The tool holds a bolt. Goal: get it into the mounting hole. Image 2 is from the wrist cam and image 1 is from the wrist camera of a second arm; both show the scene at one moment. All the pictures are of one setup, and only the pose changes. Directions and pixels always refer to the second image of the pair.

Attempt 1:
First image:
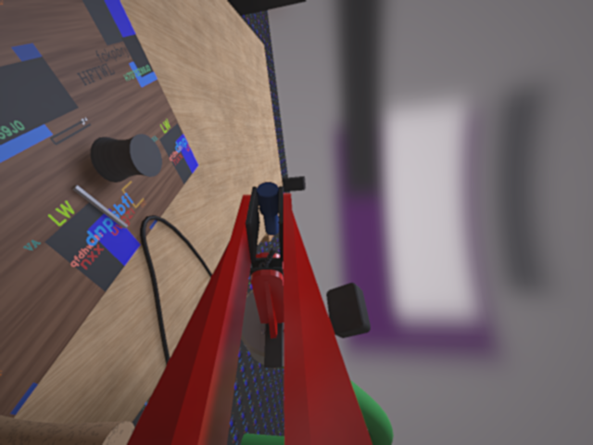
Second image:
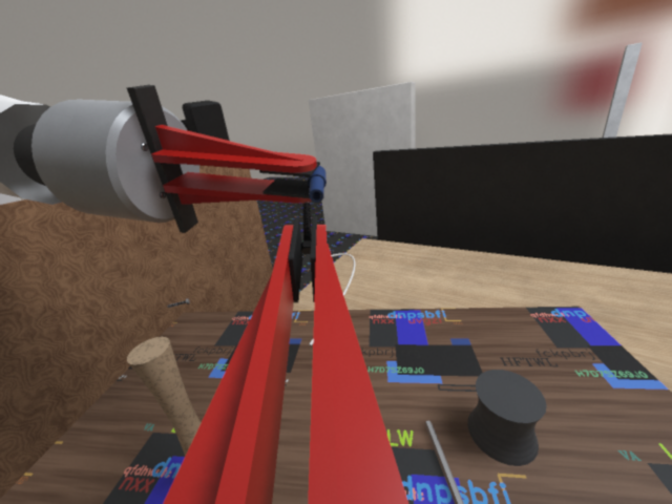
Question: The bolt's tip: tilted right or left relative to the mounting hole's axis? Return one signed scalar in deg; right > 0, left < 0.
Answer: -4
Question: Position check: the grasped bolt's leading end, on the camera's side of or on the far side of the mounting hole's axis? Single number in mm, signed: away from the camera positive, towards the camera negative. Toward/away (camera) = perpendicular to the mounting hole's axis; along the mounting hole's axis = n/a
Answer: -1
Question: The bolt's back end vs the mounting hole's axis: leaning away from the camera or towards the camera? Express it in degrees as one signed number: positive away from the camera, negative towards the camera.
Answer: 20
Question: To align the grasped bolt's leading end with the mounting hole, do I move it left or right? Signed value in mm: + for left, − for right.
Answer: -5

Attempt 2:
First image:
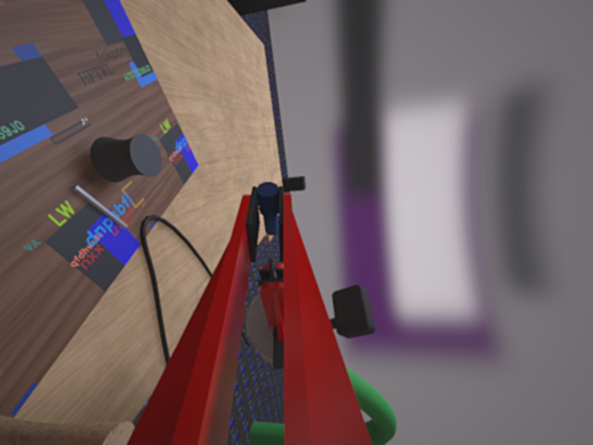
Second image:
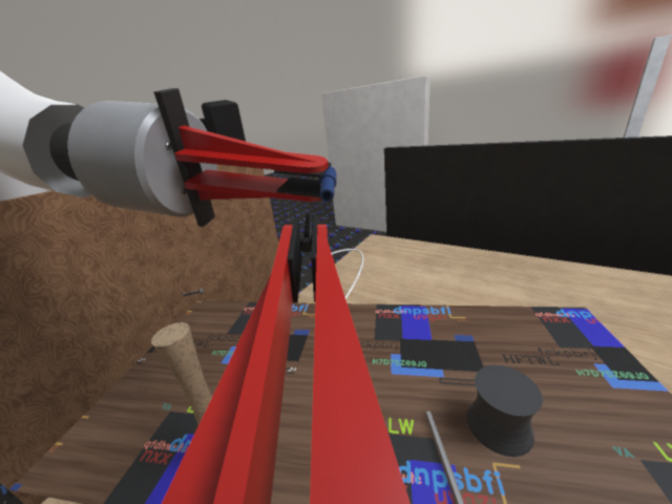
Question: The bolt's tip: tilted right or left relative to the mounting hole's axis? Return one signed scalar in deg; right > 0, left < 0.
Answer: -2
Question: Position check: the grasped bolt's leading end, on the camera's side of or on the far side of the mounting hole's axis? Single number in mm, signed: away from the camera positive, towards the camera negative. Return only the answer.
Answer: 3
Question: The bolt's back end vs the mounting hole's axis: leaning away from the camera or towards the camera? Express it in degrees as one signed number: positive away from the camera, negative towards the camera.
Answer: -1
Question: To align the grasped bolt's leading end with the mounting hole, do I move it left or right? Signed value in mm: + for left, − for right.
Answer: -9

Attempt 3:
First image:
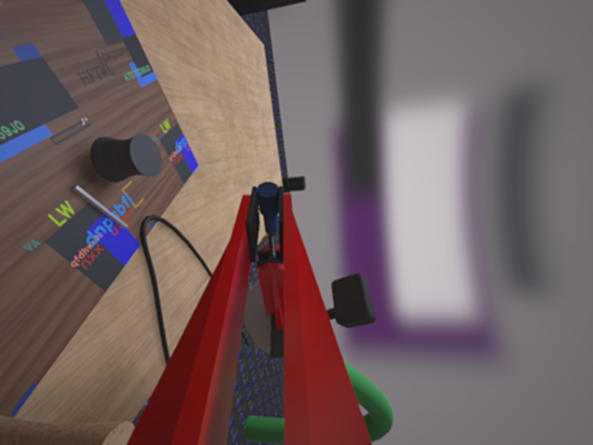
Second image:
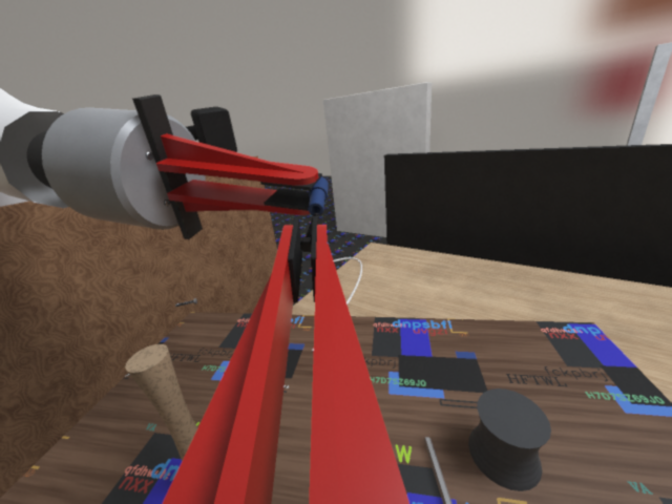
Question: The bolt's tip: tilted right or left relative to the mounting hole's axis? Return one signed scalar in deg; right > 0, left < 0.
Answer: 5
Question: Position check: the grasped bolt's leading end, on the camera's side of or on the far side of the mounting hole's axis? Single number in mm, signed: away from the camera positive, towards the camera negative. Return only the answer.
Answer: 1
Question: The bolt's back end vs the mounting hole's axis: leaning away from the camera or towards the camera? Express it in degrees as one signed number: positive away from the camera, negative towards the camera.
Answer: 1
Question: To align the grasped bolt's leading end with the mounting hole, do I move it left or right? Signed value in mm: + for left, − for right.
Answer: 1

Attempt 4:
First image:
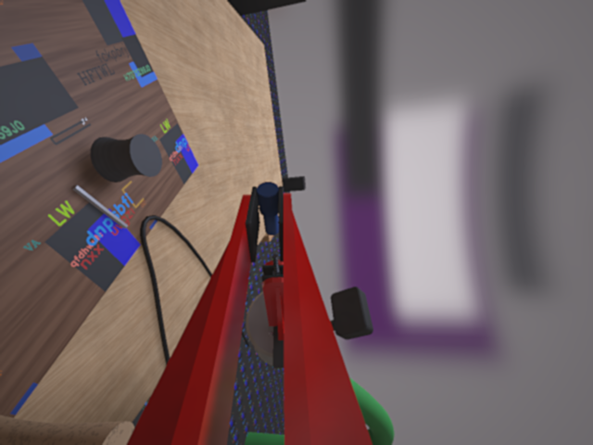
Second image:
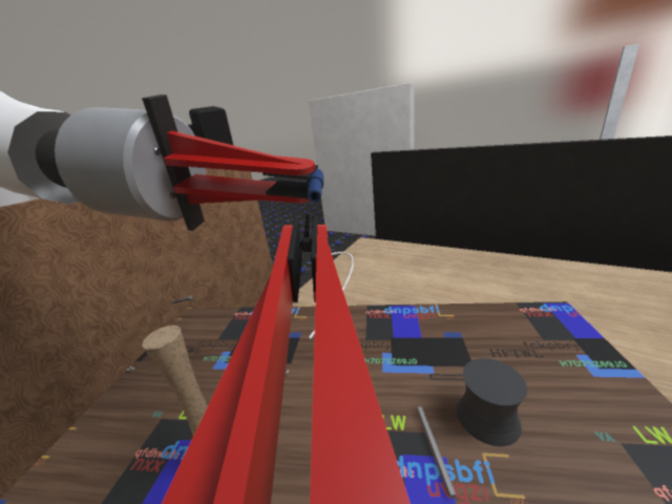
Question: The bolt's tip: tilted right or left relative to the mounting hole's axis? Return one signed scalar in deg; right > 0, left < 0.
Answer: 0
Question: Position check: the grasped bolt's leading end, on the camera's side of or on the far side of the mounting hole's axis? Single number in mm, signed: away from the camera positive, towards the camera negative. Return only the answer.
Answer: 0
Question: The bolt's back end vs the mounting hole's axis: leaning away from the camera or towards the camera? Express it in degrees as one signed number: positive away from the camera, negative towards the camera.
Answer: 0
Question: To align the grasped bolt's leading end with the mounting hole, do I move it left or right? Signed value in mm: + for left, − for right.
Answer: -2
